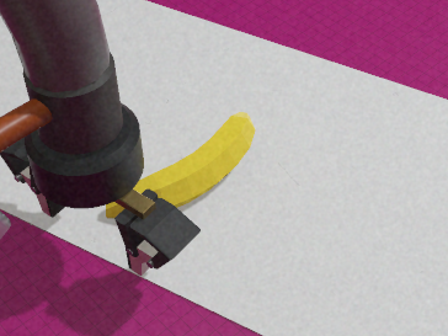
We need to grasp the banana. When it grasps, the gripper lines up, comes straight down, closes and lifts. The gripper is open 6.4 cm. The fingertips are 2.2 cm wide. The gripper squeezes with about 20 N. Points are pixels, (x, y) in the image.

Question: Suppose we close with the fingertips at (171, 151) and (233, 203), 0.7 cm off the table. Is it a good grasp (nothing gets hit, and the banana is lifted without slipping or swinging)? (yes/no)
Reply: yes
